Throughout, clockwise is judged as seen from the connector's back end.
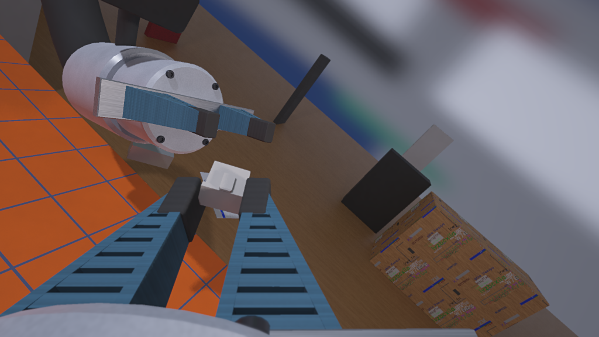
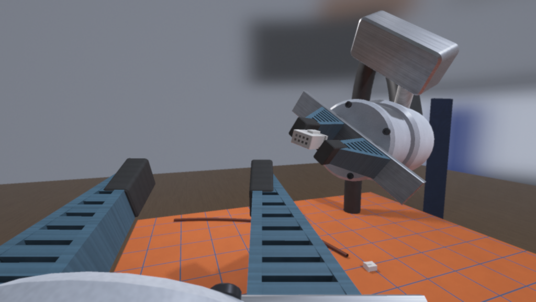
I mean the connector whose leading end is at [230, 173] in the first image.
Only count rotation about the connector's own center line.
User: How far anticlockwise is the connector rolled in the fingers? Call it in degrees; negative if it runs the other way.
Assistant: -20
